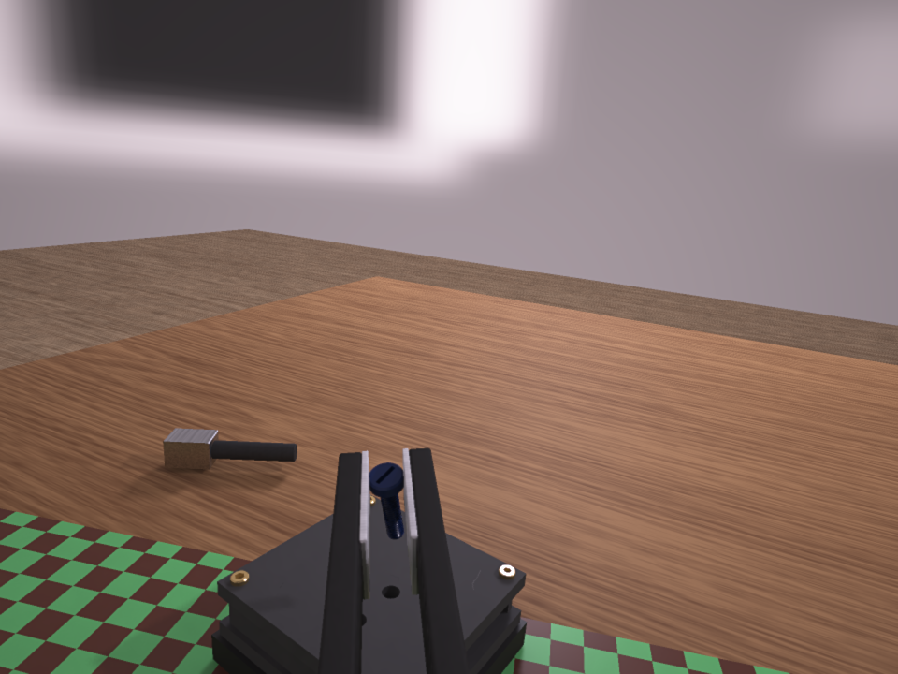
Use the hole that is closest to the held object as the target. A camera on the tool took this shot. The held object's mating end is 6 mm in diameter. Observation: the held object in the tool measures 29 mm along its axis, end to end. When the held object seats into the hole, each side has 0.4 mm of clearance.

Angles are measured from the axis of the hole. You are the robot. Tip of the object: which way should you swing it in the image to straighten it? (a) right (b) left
b
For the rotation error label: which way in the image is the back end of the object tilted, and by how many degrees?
Left, 8°
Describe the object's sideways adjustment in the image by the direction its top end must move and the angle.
Right, 8°
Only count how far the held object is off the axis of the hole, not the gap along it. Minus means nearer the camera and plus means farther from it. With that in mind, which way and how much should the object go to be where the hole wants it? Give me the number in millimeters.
+4 mm
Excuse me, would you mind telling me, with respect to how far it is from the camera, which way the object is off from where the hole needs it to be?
Too near the camera
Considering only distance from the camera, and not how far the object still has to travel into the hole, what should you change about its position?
Move it farther from the camera
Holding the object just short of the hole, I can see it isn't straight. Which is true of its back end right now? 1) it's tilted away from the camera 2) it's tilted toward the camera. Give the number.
2
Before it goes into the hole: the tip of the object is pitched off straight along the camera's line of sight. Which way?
Away from the lens
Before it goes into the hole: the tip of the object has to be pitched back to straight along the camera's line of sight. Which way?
Toward the lens
